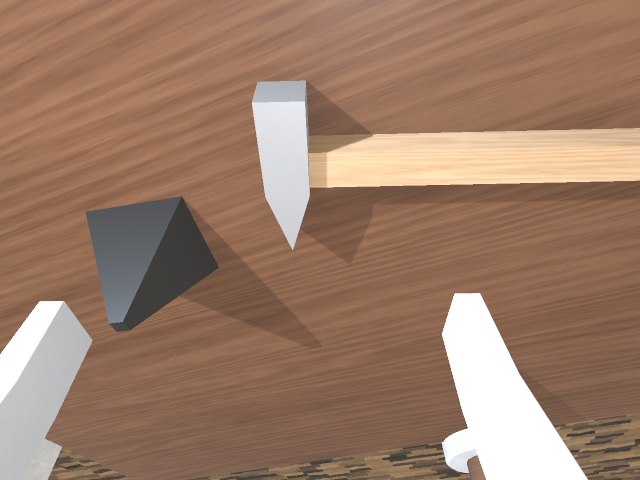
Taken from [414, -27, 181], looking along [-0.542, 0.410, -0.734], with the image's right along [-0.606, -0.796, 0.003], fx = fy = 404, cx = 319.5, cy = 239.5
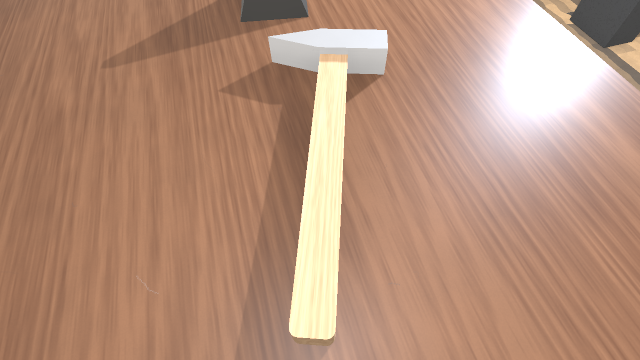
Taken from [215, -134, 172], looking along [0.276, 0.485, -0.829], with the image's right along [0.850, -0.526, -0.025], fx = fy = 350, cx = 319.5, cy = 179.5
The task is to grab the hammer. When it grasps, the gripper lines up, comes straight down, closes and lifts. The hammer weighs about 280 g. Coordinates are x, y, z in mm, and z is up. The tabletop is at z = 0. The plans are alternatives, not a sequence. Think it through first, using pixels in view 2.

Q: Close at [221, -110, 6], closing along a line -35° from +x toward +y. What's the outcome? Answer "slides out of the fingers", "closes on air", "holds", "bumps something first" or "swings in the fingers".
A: Open fingertips: [191, 341] and [436, 358]
Their height above the table: 6 mm
Way in: clear.
The fingers overlap it by 11 mm from their tips.
Width at the pads: 19 mm
Once gripped, the pads press on it head-on.
Weight: about 280 g
Center of mass: [337, 63], 181 mm horizontally from the middle of where it's gripped
That's more twist than the pads can resist.
Answer: swings in the fingers

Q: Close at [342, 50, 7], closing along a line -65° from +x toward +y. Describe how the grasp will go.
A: Open fingertips: [282, 32] and [405, 78]
Their height above the table: 7 mm
Way in: clear.
The fingers overlap it by 14 mm from their tips.
Width at the pads: 60 mm
Once gripped, the pads press on it head-on.
Weight: about 280 g
Center of mass: [337, 63], 13 mm horizontally from the middle of where it's gripped
The pads can hold that.
Answer: It's held firmly, and lifts cleanly.

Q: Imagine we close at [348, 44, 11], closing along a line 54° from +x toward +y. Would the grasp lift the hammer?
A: Open fingertips: [349, 101] and [352, 10]
Their height above the table: 11 mm
Way in: a finger hits the hammer at [345, 103].
Answer: No.

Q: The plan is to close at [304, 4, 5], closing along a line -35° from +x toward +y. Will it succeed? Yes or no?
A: Open fingertips: [251, 111] and [413, 116]
Their height above the table: 5 mm
Way in: clear.
The fingers overlap it by 11 mm from their tips.
Width at the pads: 18 mm
Once gripped, the pads press on it head-on.
Weight: about 280 g
Center of mass: [337, 63], 45 mm horizontally from the middle of where it's gripped
The pads can hold that.
Answer: Yes
